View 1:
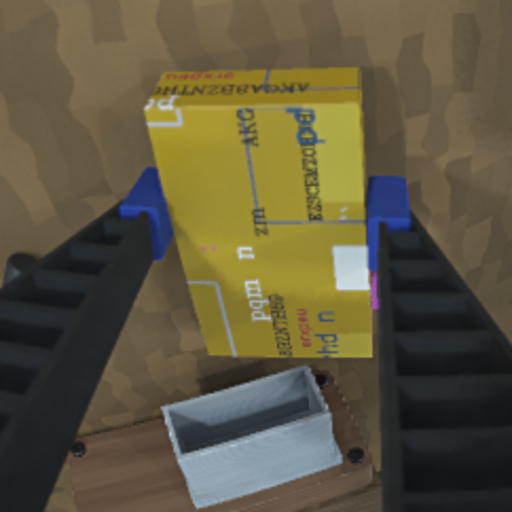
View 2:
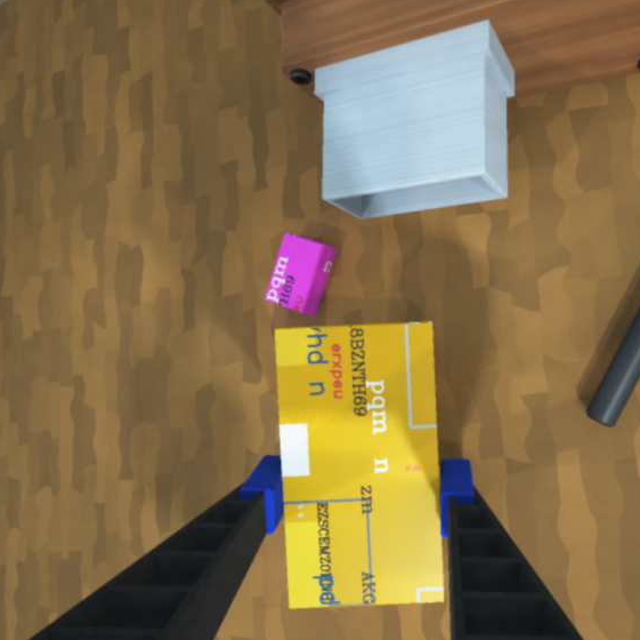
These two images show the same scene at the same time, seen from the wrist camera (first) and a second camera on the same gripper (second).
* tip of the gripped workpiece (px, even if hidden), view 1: x=292, y=336
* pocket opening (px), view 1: x=244, y=411
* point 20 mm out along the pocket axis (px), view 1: x=235, y=382
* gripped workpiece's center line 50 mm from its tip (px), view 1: x=270, y=204
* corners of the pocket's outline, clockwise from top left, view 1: x=167, y=409, x=304, y=368, x=323, y=411, x=181, y=454
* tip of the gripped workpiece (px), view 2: x=357, y=324
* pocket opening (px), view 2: x=414, y=198
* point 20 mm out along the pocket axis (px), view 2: x=414, y=265
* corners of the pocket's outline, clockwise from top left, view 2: x=330, y=200, x=480, y=175, x=500, y=197, x=361, y=217
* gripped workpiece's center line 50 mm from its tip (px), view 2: x=365, y=488
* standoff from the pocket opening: 36.6 mm
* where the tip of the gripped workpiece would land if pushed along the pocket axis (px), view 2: x=358, y=206
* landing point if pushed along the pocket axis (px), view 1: x=300, y=396
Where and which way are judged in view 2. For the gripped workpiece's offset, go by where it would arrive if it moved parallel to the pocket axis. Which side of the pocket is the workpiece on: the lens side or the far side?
the far side
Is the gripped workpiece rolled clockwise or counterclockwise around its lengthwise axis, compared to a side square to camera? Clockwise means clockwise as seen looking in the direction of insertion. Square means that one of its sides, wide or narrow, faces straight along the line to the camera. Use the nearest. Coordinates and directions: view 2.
counterclockwise
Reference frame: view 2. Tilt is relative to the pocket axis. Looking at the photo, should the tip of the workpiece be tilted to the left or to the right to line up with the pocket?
To the right.
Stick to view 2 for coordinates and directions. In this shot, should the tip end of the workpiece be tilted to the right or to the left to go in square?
It should be tilted to the right.
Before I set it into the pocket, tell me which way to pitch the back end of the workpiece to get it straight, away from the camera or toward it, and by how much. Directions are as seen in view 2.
Toward the camera by 6.5°
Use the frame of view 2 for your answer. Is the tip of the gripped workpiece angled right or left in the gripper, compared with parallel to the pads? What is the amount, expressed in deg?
left, 3.6 degrees
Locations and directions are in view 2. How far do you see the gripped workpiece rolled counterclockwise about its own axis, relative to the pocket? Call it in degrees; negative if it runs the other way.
-23.9
